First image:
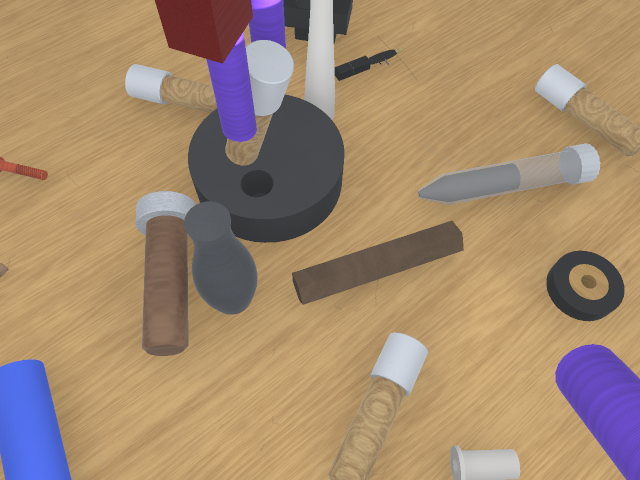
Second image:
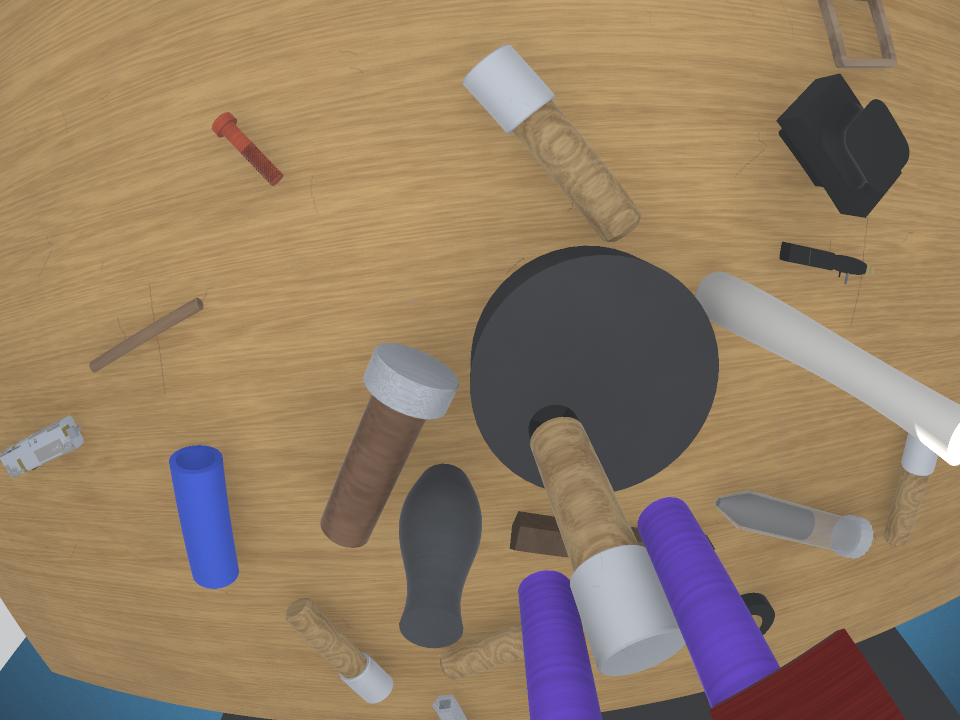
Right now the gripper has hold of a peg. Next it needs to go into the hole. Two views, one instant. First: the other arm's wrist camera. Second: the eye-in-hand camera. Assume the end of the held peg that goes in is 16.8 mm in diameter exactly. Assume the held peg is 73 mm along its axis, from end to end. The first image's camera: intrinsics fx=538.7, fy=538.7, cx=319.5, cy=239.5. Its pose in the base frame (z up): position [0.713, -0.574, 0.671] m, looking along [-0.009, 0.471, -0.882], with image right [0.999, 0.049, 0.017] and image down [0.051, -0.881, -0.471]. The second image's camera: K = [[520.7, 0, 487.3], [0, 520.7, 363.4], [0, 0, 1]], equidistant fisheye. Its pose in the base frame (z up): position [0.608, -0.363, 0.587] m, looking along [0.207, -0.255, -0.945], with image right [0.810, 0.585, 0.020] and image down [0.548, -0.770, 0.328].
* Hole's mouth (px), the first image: [257, 183]
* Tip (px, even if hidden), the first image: [241, 152]
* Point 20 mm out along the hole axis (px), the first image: [253, 161]
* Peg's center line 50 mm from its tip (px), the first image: [258, 95]
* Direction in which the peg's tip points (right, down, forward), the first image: [-0.28, 0.34, 0.90]
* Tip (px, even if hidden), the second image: [555, 434]
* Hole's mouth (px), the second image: [554, 428]
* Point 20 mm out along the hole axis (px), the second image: [562, 457]
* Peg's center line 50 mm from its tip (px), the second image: [611, 570]
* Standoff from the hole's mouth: 20.1 mm
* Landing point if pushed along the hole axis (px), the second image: [547, 407]
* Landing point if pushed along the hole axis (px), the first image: [245, 175]

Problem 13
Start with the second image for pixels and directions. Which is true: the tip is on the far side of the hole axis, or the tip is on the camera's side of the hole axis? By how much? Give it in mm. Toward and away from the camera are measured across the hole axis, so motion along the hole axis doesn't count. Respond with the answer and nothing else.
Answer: Camera's side, 8.4 mm

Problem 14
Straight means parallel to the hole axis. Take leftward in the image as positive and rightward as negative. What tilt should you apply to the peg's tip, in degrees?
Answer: -4°

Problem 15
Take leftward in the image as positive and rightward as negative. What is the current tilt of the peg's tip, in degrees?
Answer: 4°

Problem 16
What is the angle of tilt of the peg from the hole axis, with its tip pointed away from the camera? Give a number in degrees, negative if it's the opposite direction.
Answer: -16

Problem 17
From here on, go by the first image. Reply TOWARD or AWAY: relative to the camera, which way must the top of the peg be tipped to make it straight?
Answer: AWAY

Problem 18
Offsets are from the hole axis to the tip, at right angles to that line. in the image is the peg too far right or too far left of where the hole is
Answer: too far left

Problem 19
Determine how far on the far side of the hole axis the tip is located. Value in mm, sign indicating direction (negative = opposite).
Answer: 6.4
